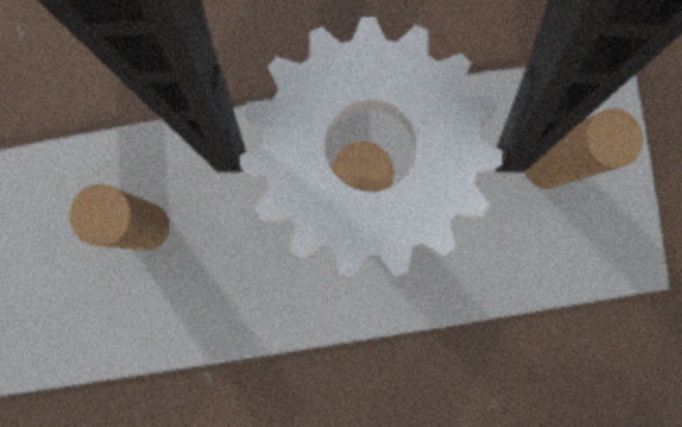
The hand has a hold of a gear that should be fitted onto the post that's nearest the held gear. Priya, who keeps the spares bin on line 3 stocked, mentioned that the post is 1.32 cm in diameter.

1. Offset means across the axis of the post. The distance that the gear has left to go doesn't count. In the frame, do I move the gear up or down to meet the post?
down
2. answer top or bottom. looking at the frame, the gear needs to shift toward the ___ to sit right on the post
bottom
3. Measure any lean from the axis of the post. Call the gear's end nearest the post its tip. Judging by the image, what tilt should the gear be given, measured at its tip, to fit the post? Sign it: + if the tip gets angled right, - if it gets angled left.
-4°
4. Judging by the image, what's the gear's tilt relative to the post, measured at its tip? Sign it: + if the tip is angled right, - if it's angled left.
4°
